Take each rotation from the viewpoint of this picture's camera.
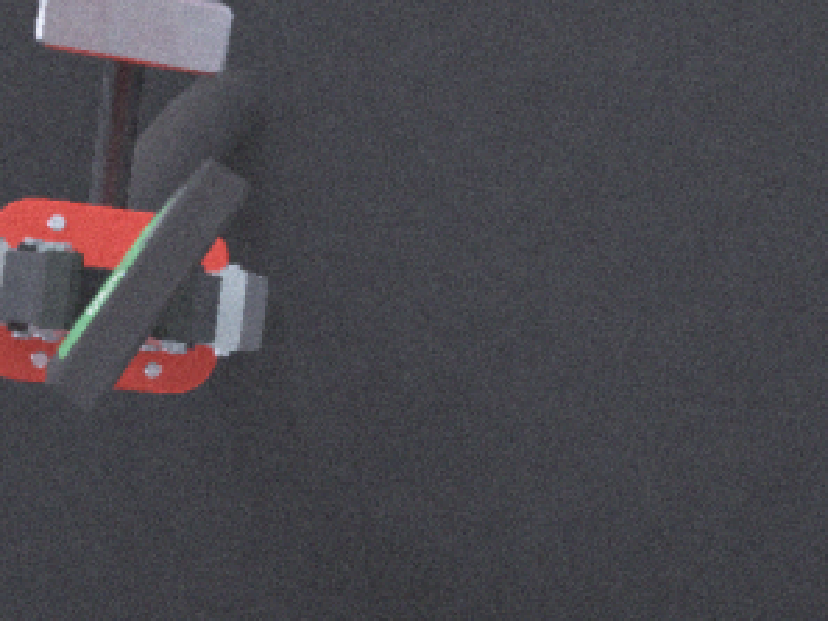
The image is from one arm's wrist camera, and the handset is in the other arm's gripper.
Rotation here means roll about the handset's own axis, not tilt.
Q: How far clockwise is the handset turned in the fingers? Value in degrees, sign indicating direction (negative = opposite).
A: 27

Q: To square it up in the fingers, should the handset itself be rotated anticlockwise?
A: yes

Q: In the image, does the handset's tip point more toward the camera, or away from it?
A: toward
